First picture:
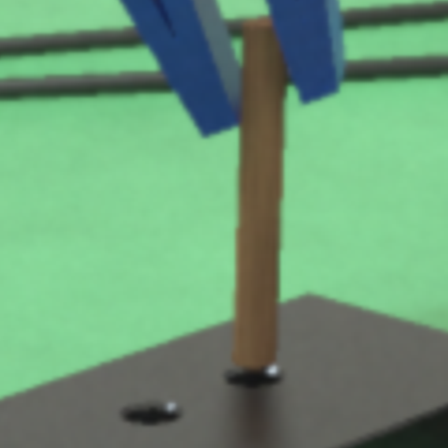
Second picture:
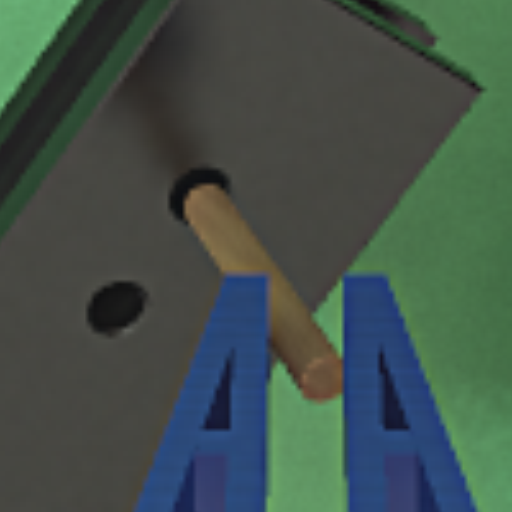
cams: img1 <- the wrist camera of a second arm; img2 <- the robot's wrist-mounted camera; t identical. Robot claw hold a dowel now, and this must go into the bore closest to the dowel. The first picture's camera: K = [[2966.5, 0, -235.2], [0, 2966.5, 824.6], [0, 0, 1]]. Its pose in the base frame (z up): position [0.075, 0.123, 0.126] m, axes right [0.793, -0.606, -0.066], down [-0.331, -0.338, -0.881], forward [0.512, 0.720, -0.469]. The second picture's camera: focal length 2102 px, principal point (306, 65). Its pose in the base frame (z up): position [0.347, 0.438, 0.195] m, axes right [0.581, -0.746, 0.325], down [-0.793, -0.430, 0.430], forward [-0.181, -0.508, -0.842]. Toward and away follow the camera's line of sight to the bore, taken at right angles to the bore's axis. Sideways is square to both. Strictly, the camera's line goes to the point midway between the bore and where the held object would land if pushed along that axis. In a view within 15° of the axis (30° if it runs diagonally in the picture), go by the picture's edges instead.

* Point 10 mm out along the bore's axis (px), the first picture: (255, 284)
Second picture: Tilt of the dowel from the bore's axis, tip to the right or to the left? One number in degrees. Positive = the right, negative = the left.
-2
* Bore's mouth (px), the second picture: (200, 196)
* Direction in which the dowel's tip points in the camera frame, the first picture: [0.04, 0.90, 0.42]
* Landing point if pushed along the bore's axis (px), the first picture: (254, 376)
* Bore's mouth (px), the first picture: (254, 376)
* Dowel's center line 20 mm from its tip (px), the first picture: (260, 172)
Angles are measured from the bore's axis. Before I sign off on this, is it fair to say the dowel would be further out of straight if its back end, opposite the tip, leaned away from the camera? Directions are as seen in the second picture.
No
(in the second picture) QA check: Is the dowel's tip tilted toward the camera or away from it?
The tip is tilted 3° away from the camera.
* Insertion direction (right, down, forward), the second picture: [-0.32, -0.43, 0.84]
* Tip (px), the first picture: (254, 362)
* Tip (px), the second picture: (205, 204)
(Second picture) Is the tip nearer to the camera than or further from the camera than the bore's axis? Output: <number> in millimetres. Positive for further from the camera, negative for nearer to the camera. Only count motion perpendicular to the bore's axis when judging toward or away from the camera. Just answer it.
0.1
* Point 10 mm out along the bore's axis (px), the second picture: (229, 245)
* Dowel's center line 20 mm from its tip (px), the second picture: (269, 298)
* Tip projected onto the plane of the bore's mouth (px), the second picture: (201, 197)
